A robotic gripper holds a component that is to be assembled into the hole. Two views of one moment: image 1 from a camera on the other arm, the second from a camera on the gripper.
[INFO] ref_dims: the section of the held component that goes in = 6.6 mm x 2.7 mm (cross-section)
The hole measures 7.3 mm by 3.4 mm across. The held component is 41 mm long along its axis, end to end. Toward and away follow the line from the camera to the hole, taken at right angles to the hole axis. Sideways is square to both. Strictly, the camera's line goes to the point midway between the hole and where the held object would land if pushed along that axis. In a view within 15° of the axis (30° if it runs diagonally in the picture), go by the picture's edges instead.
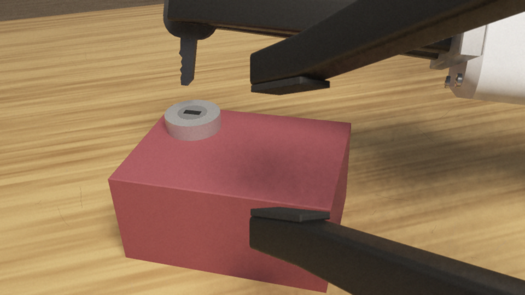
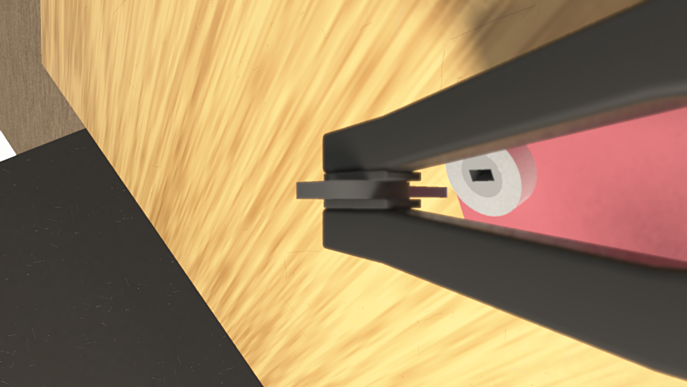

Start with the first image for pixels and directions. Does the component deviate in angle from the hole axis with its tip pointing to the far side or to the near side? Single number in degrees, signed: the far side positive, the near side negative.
-23

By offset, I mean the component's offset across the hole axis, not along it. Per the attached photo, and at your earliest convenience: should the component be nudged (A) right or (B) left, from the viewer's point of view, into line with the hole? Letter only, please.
A

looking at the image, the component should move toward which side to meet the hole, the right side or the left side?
the right side

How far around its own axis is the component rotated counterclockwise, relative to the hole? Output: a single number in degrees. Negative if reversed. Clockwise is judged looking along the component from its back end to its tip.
0

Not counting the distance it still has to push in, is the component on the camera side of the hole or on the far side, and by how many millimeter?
On the far side, 1.6 mm.

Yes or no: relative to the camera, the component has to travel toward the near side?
Yes

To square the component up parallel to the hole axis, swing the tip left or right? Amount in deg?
12° right

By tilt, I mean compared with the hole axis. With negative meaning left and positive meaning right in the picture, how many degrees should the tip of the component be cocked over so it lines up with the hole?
12°
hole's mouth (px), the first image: (192, 112)
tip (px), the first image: (184, 85)
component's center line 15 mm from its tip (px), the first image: (187, 48)
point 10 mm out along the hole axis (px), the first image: (189, 91)
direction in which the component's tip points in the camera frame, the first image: [-0.11, 0.98, 0.14]
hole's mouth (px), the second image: (481, 175)
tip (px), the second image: (444, 192)
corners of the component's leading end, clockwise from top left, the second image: (441, 187), (447, 187), (447, 197), (441, 198)
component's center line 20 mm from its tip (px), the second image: (386, 191)
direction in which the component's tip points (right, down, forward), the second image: [0.77, 0.02, 0.63]
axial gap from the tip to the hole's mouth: 12.0 mm
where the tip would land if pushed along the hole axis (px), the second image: (473, 173)
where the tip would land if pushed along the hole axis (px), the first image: (187, 111)

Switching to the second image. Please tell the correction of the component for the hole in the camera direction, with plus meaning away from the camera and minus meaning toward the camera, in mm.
-1.9 mm

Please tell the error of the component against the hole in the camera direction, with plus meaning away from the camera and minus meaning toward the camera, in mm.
+1.9 mm
